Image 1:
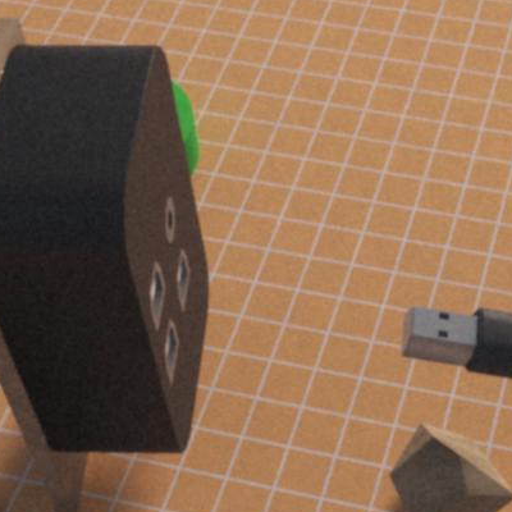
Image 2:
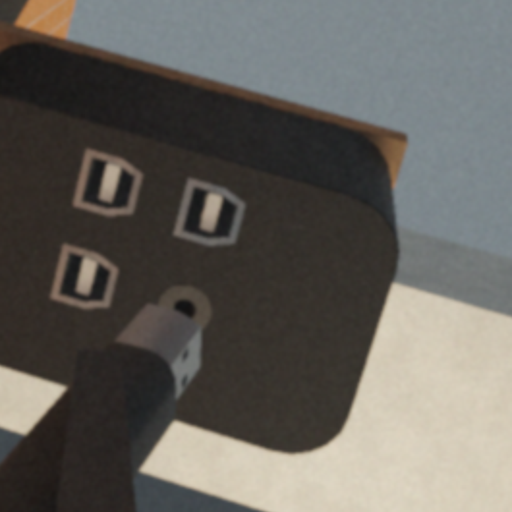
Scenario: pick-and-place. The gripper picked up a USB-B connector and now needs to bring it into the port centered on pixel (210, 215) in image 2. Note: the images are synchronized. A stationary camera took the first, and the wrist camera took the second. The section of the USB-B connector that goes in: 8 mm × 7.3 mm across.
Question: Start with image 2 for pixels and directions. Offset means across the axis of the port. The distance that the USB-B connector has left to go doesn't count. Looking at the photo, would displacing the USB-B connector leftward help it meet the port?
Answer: No

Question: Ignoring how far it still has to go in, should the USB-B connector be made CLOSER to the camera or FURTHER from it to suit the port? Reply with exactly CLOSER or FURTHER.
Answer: FURTHER

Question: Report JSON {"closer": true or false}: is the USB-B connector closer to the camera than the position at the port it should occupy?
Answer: {"closer": true}

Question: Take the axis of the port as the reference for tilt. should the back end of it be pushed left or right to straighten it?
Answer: right

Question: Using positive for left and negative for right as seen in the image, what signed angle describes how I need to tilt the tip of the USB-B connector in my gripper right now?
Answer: 15°

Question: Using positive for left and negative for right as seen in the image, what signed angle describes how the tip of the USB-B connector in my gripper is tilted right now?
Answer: -15°

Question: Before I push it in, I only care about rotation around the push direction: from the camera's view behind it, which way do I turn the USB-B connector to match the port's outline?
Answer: Clockwise
